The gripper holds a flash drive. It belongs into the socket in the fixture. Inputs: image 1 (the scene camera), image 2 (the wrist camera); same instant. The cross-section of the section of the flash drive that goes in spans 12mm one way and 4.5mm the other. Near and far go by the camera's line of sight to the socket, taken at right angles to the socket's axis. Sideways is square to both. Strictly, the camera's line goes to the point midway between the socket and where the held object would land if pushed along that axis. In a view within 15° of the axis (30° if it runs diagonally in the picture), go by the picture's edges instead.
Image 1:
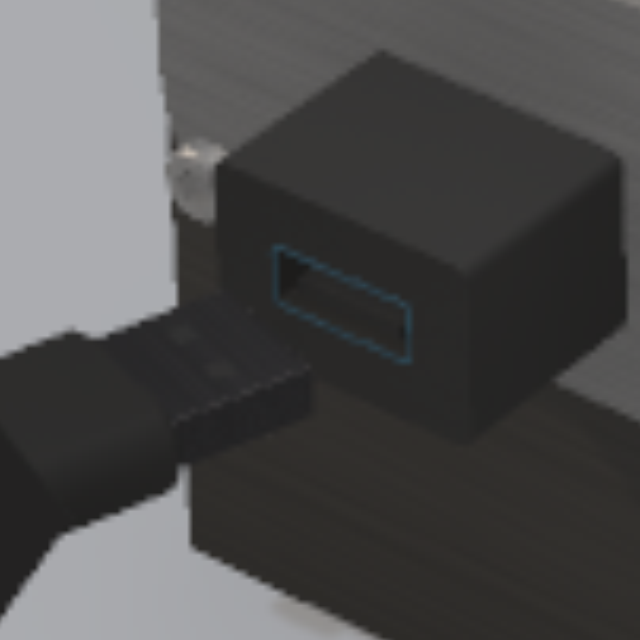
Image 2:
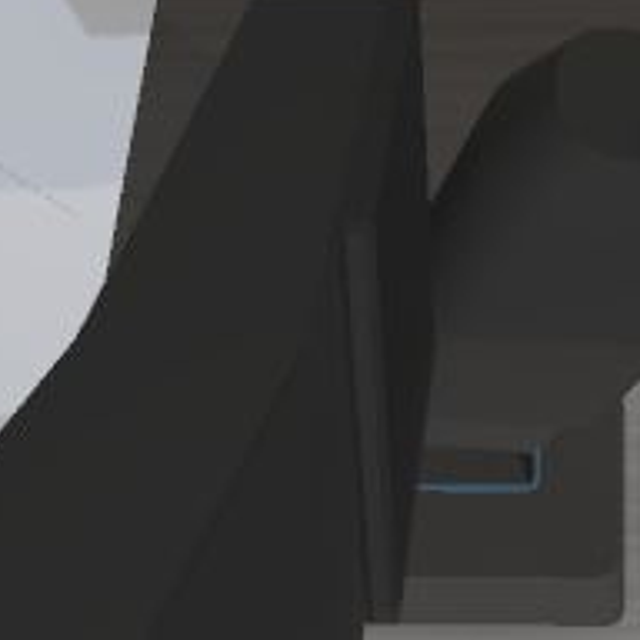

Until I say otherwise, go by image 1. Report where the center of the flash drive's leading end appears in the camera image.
(271, 350)
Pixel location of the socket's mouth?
(341, 304)
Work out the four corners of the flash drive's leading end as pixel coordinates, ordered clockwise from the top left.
(226, 285), (314, 366), (316, 416), (228, 335)
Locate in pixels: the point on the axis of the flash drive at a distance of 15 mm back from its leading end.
(89, 422)
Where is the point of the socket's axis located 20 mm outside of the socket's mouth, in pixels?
(158, 437)
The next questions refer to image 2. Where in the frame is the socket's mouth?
(445, 447)
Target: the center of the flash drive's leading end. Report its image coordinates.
(449, 411)
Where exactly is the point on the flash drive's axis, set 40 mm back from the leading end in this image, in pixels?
(622, 192)
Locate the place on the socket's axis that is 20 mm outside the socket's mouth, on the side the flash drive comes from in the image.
(409, 360)
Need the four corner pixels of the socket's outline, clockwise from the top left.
(360, 410), (536, 411), (534, 485), (353, 484)
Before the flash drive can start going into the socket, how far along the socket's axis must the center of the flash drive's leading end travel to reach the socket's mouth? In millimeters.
6.8 mm
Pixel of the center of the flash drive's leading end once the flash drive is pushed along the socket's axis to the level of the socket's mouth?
(459, 438)
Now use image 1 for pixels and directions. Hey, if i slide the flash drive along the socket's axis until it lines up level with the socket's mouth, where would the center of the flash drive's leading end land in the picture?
(332, 306)
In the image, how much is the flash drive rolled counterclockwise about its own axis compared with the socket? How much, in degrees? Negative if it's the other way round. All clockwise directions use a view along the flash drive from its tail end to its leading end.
0
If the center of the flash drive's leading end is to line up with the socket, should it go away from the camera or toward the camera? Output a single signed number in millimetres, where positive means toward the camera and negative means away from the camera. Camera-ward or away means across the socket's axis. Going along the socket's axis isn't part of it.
1.1
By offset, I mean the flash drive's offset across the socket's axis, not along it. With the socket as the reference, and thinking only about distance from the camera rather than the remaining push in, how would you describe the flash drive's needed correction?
Closer to the camera
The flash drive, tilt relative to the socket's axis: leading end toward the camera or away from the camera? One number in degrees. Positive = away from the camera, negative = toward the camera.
-12
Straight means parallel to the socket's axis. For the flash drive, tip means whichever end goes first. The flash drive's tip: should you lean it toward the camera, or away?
away
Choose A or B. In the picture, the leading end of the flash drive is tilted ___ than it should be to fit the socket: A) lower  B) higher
A
